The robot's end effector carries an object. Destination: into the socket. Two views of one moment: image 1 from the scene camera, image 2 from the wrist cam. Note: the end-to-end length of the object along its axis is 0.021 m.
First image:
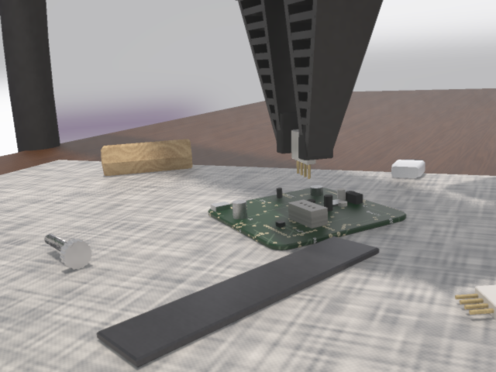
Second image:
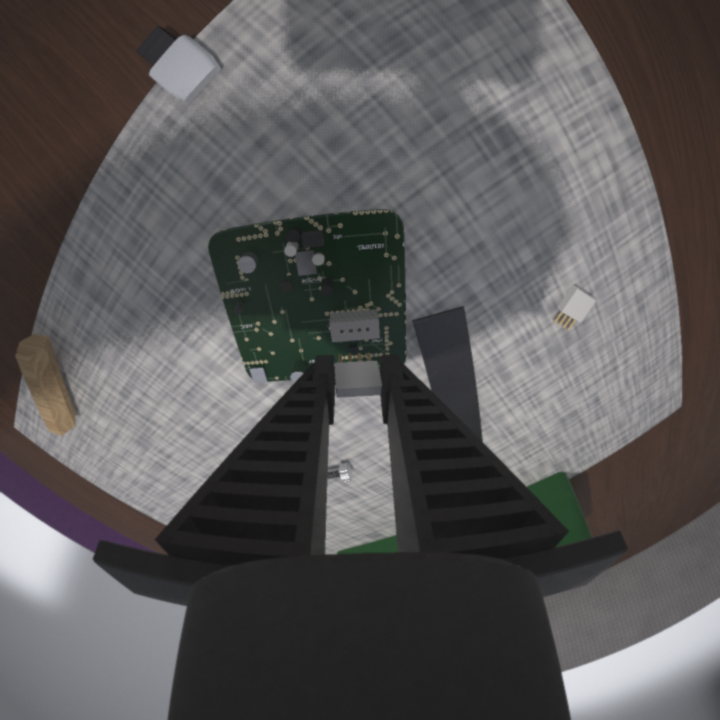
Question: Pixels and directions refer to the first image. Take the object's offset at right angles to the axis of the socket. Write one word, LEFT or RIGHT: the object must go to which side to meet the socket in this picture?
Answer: RIGHT
